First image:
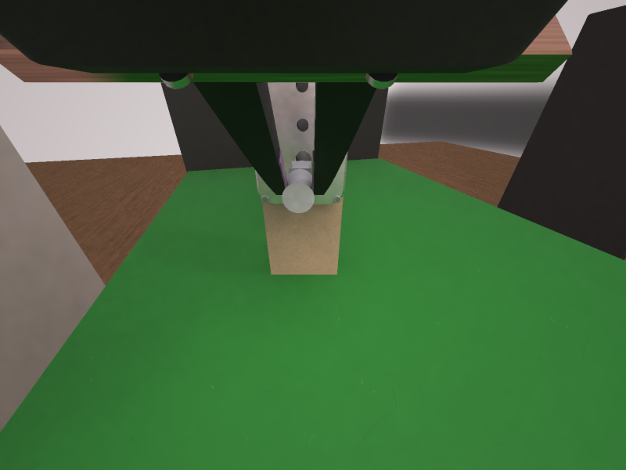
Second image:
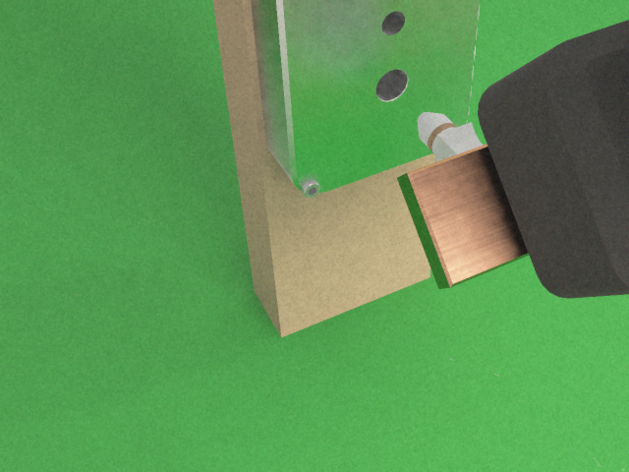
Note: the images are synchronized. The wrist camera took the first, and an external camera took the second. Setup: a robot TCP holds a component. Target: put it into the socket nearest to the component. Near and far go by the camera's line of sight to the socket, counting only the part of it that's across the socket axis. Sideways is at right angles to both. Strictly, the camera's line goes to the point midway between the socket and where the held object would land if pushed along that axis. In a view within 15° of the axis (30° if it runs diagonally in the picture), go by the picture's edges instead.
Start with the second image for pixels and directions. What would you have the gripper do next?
It's lined up and straight, so push it straight in.
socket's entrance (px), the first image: (303, 159)
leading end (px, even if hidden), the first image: (302, 166)
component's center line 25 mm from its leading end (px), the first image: (300, 179)
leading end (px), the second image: (424, 118)
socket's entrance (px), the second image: (392, 85)
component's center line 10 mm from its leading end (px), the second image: (442, 137)
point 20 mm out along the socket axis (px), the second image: (426, 121)
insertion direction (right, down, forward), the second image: [-0.43, -0.62, 0.65]
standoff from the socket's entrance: 18.5 mm
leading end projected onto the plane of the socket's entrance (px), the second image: (392, 85)
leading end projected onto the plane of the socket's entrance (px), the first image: (303, 159)
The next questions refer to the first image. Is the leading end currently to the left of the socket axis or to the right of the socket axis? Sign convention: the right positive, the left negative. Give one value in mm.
0.0
